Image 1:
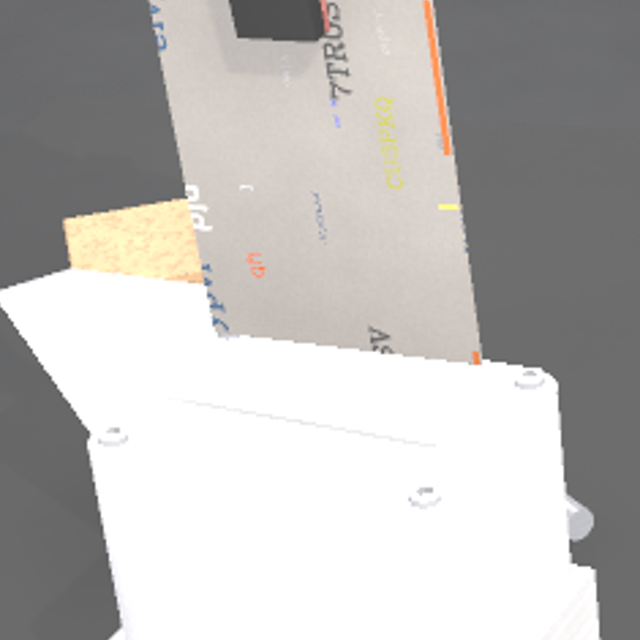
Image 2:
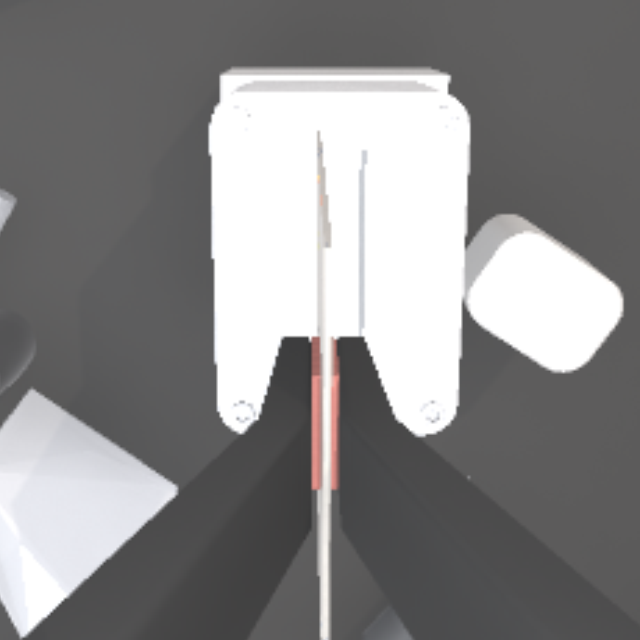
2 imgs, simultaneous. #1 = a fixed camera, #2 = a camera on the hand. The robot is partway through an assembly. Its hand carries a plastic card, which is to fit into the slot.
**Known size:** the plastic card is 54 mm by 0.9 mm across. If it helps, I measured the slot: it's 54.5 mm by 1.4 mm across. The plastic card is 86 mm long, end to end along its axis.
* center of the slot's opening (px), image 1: (299, 421)
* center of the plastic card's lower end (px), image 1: (344, 348)
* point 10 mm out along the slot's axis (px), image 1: (292, 372)
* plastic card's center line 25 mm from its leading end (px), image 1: (323, 219)
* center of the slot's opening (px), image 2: (361, 282)
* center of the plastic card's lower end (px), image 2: (318, 268)
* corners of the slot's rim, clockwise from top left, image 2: (359, 155), (366, 155), (362, 401), (356, 401)
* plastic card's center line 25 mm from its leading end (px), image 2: (319, 309)
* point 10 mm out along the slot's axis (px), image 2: (363, 295)
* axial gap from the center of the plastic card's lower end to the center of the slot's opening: 11.0 mm
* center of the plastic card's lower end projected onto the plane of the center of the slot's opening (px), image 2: (317, 255)
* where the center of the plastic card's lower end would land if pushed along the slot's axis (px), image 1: (351, 401)

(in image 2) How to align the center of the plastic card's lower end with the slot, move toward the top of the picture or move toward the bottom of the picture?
down

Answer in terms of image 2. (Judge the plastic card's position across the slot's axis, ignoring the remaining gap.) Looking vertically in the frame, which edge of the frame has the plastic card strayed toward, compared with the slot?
The top edge

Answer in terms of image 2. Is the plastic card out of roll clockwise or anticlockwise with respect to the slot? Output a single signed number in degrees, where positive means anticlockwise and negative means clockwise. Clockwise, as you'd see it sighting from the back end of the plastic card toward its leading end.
0

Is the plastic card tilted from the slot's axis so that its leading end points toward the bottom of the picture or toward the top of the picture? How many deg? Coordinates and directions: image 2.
2 degrees up

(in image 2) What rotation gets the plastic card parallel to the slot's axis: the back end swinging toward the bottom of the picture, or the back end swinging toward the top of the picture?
up

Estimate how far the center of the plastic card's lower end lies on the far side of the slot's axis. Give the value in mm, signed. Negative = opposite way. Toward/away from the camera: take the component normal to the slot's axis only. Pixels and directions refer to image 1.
+4.6
